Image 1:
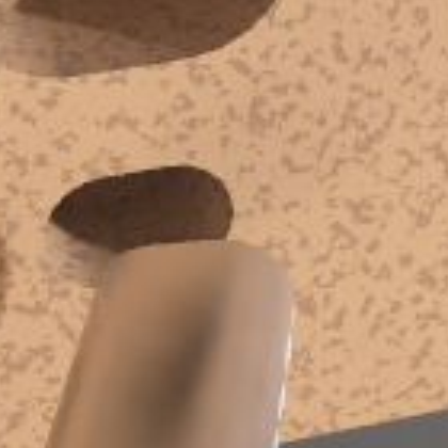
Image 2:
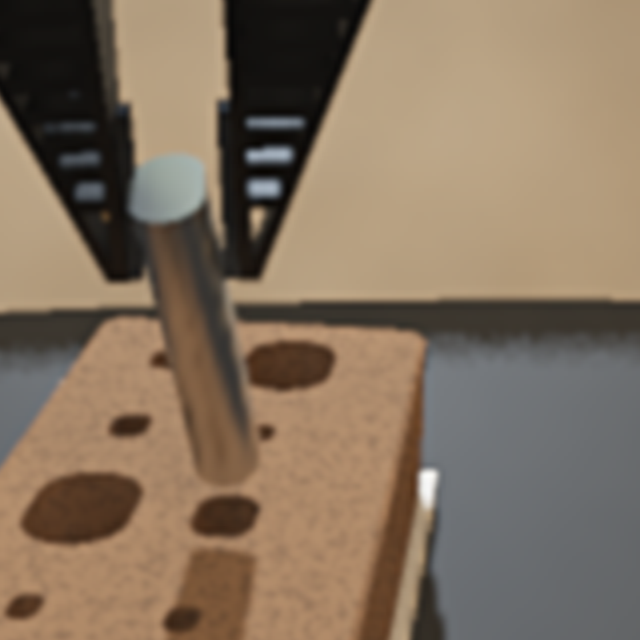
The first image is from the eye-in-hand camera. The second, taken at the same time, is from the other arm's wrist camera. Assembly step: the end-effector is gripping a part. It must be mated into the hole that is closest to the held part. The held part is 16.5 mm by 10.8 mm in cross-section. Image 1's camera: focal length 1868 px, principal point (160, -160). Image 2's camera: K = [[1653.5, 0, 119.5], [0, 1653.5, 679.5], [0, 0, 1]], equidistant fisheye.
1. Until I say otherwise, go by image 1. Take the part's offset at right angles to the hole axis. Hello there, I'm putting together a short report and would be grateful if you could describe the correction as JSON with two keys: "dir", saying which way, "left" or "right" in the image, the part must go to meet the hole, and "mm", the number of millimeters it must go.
{"dir": "left", "mm": 1.8}

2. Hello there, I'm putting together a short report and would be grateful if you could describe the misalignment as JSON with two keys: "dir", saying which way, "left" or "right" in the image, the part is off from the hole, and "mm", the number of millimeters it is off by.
{"dir": "right", "mm": 1.8}

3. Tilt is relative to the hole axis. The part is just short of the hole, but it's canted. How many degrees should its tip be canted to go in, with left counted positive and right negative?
+20°

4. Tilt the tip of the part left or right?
Left

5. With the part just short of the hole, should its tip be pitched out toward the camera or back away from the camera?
Out toward the camera

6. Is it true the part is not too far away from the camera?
No

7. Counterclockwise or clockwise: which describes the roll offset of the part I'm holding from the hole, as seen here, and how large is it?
Counterclockwise, 8°.

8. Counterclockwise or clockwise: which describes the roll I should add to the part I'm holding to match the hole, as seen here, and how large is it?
Clockwise, 8°.
